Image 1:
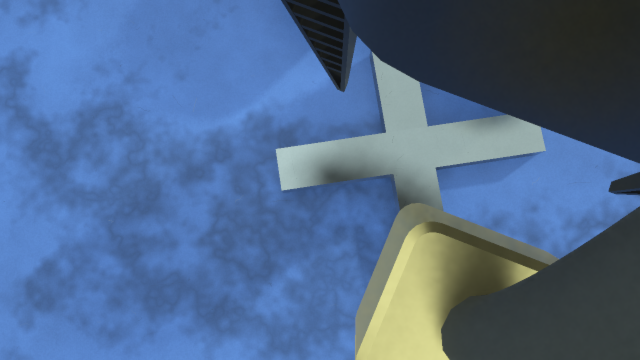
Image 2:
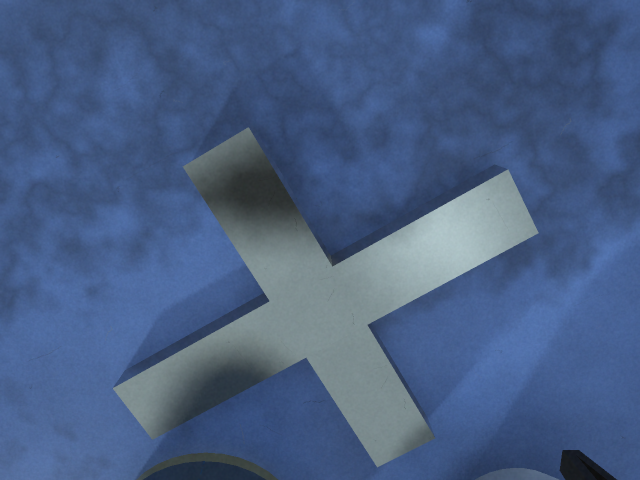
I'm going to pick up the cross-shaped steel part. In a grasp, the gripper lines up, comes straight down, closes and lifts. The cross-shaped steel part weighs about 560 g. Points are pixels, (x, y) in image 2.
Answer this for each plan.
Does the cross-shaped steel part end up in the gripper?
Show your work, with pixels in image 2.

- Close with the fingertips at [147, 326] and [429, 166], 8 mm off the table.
Way in: clear.
The fingers overlap it by 4 mm from their tips.
Width at the pads: 22 mm
Once gripped, the pads press on it head-on.
Weight: about 560 g
Center of mass: [318, 306], 24 mm horizontally from the middle of where it's gripped
The pads can hold that.
Answer: Yes
